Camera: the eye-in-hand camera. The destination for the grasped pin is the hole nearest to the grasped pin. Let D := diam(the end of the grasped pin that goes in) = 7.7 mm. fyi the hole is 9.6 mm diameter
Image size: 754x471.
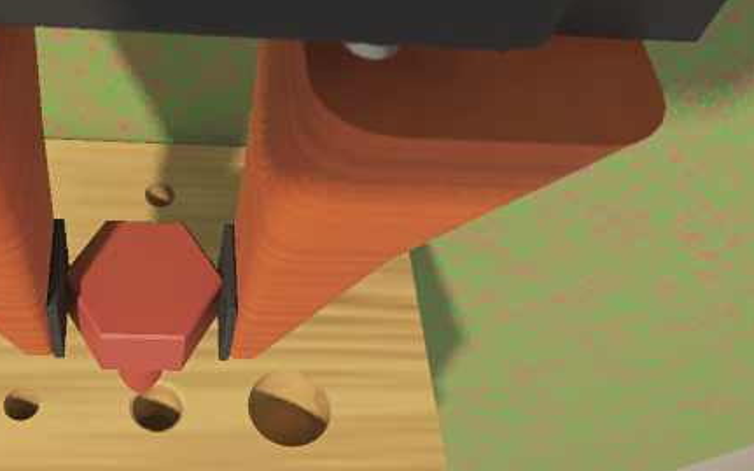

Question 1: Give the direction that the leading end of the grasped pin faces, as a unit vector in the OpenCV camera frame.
[-0.11, 0.53, 0.84]

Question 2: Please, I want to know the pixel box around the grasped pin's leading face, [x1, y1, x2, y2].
[125, 367, 154, 392]

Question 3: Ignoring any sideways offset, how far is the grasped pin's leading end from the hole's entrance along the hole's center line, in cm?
1.14 cm

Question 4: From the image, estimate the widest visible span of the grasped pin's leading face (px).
28

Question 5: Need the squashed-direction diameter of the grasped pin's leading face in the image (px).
25

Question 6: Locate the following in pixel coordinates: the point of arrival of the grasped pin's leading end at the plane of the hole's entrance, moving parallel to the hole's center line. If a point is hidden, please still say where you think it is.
(139, 406)

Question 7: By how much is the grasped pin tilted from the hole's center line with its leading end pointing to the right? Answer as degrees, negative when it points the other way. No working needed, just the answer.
-0.3

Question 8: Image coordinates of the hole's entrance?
(157, 405)

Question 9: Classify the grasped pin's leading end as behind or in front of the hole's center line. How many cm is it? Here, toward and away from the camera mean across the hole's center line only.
0.03 cm in front

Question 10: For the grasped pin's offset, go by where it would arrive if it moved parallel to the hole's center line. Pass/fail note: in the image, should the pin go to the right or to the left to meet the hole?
To the right

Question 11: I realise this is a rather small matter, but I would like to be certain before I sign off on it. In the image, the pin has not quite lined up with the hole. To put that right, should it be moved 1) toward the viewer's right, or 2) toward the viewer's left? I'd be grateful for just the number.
1

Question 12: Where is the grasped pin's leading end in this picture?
(140, 379)

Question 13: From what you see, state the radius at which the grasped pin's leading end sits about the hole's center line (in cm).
0.35
